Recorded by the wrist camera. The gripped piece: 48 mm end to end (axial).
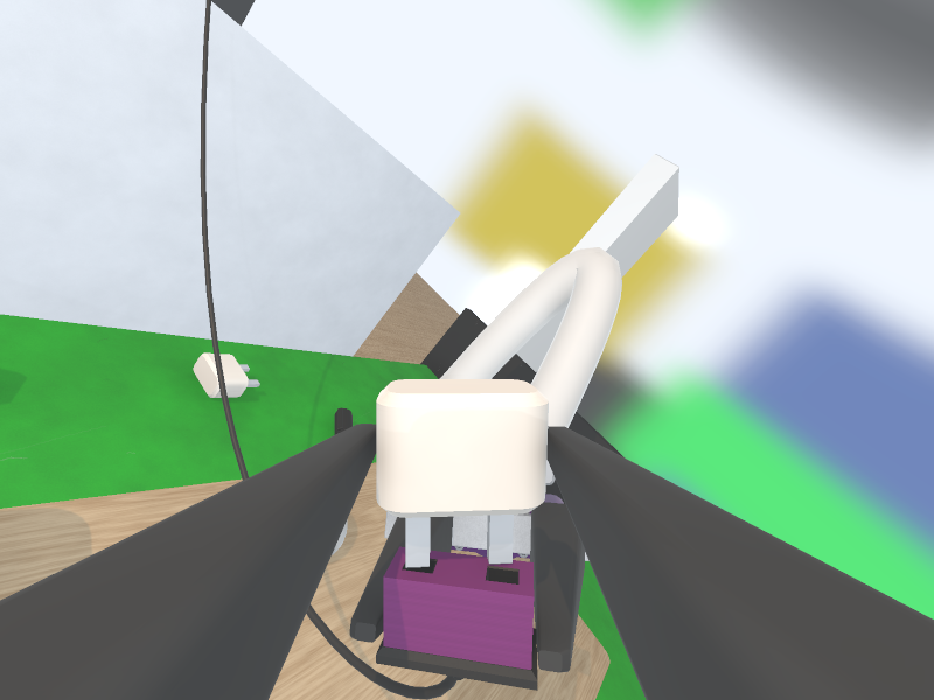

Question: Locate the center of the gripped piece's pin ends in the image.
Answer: [458, 562]
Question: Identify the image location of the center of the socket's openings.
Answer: [460, 569]
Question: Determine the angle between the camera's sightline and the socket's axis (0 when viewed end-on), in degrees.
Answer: 56
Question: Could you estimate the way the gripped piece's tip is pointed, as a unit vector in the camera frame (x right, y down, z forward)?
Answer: [-0.02, 1.00, 0.09]
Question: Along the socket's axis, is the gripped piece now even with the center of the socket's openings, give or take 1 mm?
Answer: Yes
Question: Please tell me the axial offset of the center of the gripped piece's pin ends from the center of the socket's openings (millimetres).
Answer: 0.6
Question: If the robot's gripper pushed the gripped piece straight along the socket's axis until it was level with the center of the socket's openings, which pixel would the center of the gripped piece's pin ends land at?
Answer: [458, 564]
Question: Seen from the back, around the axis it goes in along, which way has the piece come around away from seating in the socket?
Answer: Counterclockwise
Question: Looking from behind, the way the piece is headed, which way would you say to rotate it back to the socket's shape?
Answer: Clockwise.
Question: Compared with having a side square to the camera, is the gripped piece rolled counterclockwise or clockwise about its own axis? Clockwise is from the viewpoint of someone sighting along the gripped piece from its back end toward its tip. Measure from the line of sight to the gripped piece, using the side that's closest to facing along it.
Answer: Counterclockwise
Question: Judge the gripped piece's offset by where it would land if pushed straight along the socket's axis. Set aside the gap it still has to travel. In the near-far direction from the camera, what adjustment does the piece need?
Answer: Move it nearer the camera.
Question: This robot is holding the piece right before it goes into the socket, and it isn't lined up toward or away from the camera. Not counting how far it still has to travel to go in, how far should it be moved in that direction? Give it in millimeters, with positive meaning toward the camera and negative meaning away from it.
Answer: +2.2 mm
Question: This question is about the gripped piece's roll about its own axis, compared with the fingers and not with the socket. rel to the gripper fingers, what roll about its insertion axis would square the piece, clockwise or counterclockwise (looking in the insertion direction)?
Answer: clockwise
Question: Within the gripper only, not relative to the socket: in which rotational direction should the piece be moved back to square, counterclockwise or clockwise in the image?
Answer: Clockwise
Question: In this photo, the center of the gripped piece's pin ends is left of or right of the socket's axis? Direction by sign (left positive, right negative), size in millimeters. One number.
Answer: 0.5
